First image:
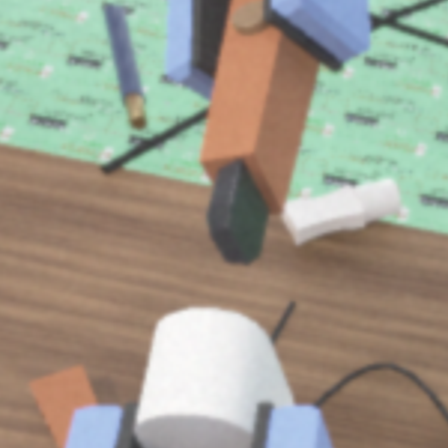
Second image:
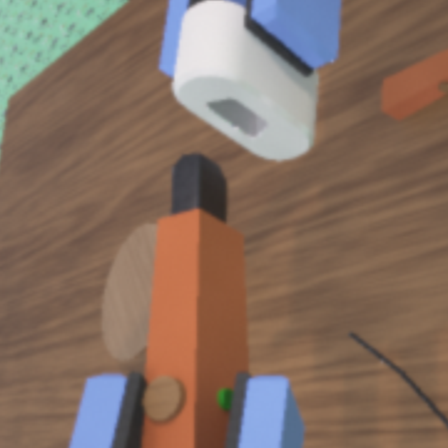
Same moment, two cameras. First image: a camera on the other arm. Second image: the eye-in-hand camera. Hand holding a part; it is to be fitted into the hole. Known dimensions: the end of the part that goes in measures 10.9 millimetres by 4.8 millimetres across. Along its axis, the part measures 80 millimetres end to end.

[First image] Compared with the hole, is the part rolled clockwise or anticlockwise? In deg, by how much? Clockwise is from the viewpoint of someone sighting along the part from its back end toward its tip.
Clockwise, 10.5°

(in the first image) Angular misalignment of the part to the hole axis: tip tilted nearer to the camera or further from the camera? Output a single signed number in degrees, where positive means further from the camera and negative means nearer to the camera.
-6.1

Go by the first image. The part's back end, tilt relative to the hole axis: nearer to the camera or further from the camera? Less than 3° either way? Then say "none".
Further

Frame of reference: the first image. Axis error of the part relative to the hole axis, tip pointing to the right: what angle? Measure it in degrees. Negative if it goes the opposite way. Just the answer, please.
-1.8

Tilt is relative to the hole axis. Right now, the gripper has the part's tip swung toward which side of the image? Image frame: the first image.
Left

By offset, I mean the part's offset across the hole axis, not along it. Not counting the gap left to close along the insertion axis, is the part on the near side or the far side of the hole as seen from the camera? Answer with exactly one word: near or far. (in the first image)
near

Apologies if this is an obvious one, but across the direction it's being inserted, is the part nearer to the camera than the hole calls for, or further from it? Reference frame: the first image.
nearer
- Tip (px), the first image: (228, 248)
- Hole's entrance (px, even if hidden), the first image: (228, 359)
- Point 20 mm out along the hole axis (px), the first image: (247, 247)
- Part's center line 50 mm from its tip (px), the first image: (276, 38)
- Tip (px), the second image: (203, 162)
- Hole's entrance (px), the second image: (240, 117)
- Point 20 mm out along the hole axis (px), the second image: (230, 209)
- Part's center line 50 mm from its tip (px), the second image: (198, 444)
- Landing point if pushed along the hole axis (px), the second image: (211, 96)
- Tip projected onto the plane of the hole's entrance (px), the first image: (213, 331)
